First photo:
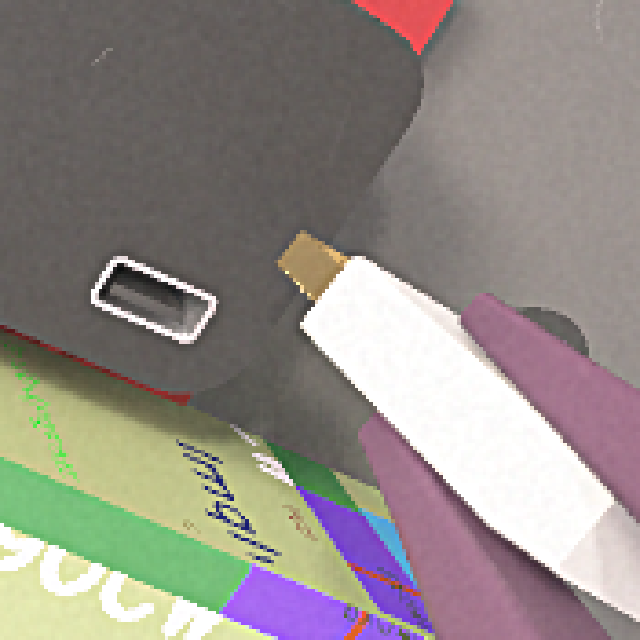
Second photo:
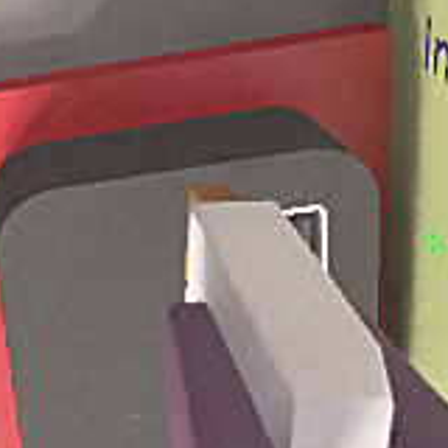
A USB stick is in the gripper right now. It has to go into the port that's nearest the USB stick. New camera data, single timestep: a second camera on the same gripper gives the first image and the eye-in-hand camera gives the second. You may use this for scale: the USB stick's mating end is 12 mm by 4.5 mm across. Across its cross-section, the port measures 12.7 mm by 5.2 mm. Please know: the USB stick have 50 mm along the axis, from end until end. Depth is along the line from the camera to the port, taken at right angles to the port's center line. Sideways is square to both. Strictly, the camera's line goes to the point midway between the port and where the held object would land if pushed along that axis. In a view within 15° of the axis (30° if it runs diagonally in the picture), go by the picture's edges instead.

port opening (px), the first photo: [153, 300]
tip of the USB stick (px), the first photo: [330, 272]
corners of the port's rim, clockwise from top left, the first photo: [117, 260], [213, 302], [189, 339], [94, 298]
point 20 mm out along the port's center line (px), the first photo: [217, 397]
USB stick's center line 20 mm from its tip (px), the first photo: [431, 367]
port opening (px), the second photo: [301, 257]
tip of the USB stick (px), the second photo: [206, 230]
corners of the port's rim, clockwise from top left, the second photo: [279, 215], [321, 209], [321, 298], [281, 304]
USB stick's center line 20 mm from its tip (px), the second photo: [246, 304]
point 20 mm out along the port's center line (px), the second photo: [357, 330]
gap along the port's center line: 9.3 mm
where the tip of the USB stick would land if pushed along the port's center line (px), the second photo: [188, 202]
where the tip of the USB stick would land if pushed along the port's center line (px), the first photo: [294, 233]
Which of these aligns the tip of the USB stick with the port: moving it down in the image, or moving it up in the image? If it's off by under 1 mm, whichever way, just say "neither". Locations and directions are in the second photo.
down
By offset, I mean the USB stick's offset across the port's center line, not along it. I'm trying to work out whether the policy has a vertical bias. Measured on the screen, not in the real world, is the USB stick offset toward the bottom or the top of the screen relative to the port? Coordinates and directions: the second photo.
Top
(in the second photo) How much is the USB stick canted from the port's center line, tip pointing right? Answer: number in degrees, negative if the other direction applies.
+3
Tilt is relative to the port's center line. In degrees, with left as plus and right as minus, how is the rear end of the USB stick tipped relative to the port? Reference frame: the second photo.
+3°
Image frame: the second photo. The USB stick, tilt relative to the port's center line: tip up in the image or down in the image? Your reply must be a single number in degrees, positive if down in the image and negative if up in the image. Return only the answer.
+1
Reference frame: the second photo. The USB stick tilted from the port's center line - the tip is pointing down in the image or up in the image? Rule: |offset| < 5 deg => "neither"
neither
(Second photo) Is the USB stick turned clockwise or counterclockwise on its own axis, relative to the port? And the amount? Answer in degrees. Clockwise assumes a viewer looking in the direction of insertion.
clockwise, 6 deg
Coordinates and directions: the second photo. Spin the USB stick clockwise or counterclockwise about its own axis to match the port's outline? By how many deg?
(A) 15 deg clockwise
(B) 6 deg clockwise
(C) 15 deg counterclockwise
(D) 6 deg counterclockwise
D
